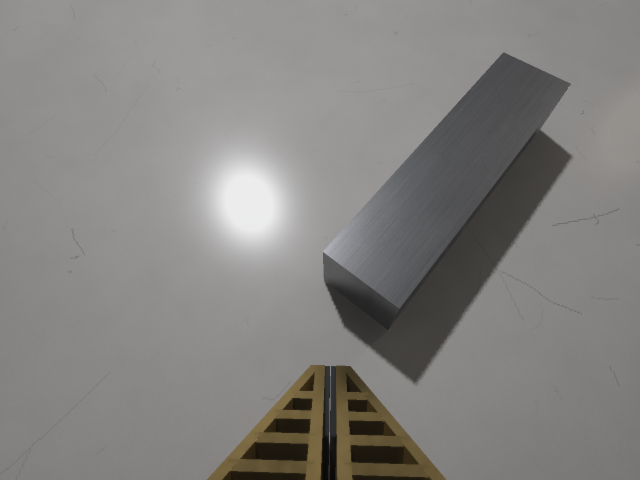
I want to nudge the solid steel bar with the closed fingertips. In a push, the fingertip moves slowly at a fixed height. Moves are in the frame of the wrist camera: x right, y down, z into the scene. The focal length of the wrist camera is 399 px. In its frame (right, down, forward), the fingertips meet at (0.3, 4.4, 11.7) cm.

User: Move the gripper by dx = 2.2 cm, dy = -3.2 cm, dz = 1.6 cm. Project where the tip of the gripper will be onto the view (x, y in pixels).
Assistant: (395, 274)

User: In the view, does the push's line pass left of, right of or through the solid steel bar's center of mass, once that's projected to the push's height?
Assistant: Through it

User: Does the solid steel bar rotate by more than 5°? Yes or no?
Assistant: No

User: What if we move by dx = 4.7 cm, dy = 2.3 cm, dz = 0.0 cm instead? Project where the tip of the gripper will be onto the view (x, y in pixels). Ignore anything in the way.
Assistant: (492, 468)
